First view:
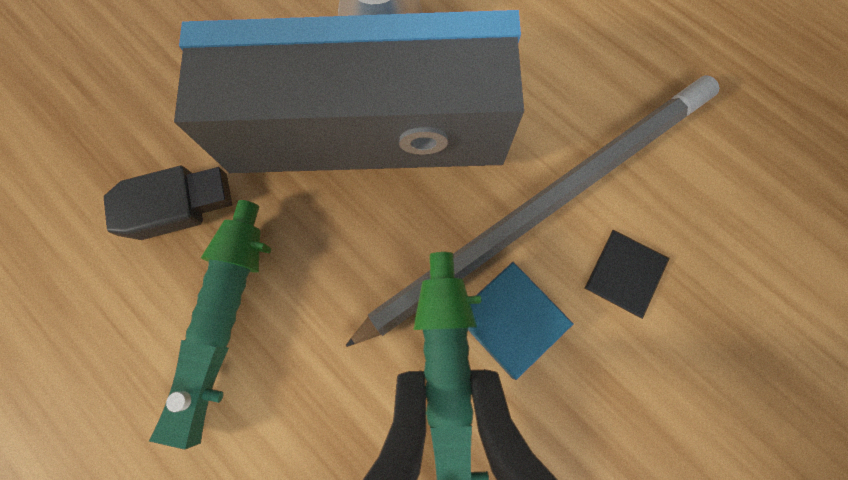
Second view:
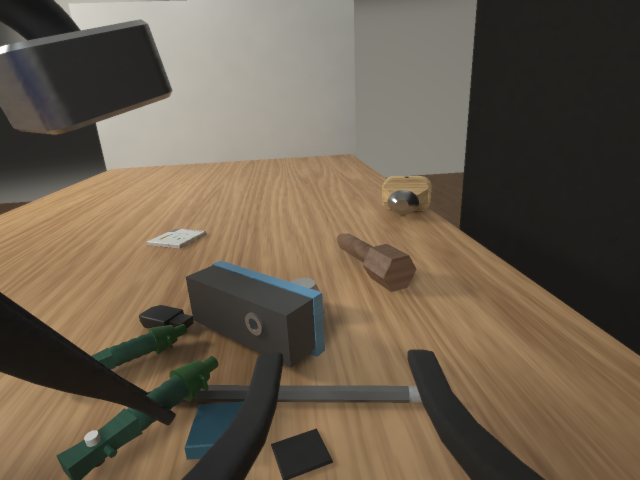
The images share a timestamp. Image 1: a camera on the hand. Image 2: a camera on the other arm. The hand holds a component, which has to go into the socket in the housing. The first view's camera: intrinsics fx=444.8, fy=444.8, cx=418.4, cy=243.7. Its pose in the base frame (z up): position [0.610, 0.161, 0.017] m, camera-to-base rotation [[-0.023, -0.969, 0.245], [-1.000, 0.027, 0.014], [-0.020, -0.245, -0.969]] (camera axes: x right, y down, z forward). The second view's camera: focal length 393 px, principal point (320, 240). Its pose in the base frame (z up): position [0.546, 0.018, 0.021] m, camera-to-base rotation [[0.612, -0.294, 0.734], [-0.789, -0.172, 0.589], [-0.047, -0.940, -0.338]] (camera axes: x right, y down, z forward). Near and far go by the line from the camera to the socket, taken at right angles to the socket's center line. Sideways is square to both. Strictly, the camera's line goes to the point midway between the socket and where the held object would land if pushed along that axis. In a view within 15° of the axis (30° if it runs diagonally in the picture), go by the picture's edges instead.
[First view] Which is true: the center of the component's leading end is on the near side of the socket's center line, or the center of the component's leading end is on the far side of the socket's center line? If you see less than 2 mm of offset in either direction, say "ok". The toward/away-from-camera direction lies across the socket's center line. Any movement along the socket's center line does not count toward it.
Far side

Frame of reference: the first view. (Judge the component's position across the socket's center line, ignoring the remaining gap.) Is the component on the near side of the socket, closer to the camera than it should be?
No

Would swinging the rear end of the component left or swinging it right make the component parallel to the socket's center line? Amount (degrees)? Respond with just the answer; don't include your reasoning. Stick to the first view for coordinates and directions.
1 degree left

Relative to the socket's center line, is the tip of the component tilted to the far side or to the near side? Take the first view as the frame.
Near side

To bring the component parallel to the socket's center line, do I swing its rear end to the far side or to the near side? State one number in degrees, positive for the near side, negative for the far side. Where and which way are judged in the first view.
+3
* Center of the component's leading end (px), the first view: (441, 253)
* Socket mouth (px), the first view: (423, 143)
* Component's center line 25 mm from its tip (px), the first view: (446, 354)
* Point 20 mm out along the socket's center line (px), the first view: (425, 216)
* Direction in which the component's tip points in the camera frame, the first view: [-0.04, -0.98, 0.19]
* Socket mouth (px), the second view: (253, 324)
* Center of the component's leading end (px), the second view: (214, 361)
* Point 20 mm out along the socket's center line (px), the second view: (223, 342)
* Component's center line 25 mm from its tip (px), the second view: (168, 395)
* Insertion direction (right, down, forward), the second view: [0.61, -0.29, 0.73]
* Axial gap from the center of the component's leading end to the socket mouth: 28.9 mm
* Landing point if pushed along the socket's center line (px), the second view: (258, 332)
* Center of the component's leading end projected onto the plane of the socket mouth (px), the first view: (437, 149)

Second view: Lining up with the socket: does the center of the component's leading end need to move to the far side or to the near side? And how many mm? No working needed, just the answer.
0.6 mm to the far side

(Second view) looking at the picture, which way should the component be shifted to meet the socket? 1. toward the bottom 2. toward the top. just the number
2

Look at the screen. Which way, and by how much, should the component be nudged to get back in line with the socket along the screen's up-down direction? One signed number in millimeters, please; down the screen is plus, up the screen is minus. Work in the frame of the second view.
-5.3 mm
